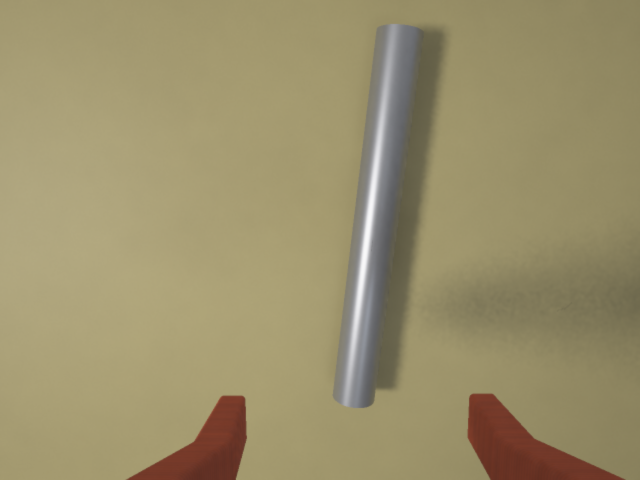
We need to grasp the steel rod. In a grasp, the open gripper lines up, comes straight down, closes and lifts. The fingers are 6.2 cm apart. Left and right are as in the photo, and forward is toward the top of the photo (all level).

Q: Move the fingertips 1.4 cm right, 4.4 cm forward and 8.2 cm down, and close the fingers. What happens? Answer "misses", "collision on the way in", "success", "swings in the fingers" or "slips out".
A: success

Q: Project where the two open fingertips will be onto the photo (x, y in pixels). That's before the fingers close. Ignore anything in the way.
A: (304, 223) and (448, 222)
